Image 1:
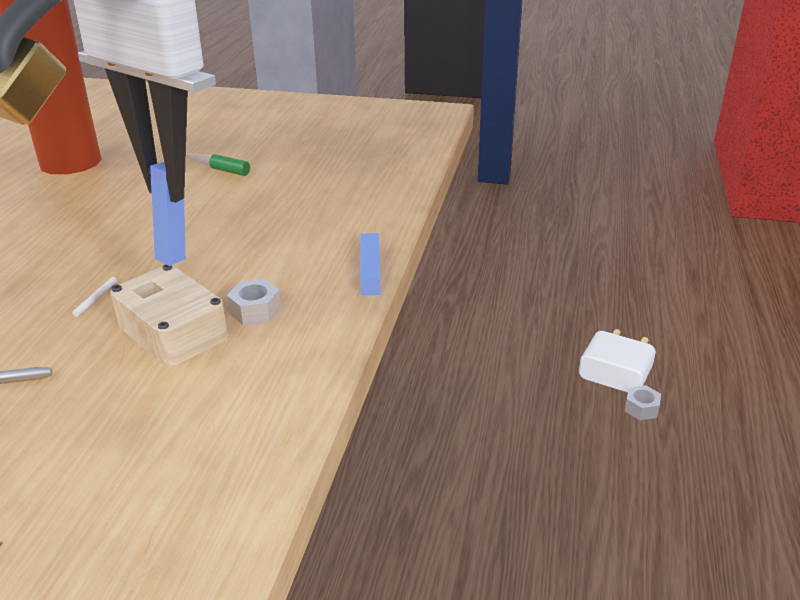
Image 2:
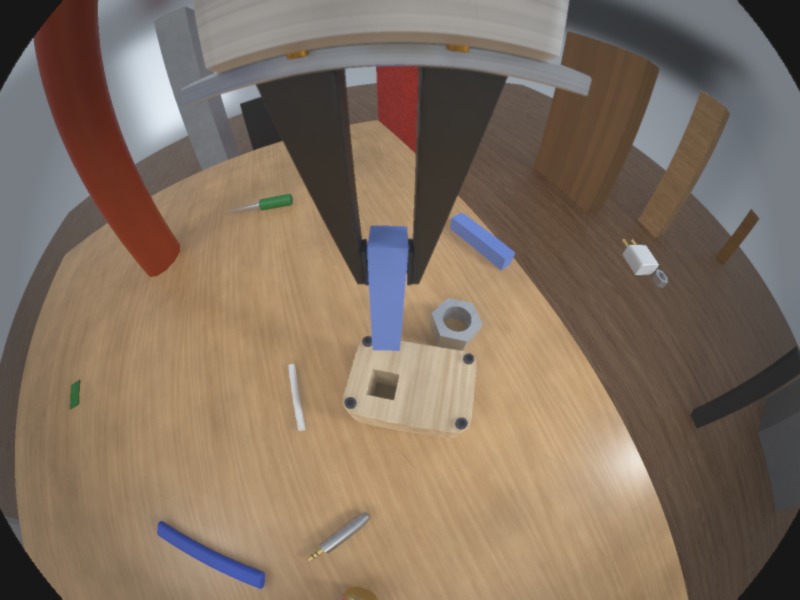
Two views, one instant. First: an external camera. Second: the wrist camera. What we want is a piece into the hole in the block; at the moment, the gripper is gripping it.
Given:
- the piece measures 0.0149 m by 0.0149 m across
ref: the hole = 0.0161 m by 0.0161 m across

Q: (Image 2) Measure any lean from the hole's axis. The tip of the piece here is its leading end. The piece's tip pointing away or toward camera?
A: toward

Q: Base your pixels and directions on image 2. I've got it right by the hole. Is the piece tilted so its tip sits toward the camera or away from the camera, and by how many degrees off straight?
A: Tip toward the camera, 7°

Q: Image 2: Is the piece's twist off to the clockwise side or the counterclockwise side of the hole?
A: counterclockwise

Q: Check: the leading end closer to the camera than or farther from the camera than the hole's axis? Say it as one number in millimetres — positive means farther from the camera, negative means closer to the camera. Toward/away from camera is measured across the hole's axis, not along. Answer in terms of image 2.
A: 21.1

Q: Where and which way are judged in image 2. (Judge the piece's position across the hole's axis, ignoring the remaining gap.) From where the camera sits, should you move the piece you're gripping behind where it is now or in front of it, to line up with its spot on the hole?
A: In front

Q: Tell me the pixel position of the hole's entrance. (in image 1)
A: [147, 289]

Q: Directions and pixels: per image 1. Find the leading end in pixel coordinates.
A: [170, 259]

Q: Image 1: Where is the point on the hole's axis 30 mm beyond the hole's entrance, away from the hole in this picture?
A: [139, 252]

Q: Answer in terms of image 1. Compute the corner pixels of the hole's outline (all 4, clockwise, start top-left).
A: [131, 289], [152, 280], [164, 289], [143, 298]

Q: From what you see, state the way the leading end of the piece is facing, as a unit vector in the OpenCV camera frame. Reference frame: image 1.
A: [-0.11, 0.87, 0.48]

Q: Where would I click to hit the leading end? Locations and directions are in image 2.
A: [386, 339]

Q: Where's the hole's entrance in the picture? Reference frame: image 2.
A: [383, 384]

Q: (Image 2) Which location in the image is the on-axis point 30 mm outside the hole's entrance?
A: [379, 365]

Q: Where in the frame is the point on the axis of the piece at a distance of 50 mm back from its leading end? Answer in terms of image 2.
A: [387, 272]

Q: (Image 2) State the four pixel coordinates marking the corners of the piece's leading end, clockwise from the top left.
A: [373, 328], [399, 329], [399, 350], [372, 350]

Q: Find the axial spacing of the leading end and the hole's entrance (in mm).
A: 14.5 mm

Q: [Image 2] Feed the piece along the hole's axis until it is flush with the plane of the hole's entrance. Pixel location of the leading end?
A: [387, 350]

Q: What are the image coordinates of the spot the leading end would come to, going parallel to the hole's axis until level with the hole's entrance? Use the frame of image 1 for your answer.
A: [173, 276]

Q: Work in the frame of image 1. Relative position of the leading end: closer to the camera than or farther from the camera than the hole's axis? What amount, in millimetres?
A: farther, 10.8 mm

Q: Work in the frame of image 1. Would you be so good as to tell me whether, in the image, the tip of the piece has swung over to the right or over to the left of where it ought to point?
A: It has swung 8° over to the left.

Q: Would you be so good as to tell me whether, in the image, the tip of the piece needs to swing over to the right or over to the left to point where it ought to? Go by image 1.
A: It needs to swing 8° over to the right.

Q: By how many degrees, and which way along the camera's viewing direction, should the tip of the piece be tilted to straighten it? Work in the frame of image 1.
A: 2° away from the camera

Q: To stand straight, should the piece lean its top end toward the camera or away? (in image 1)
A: toward
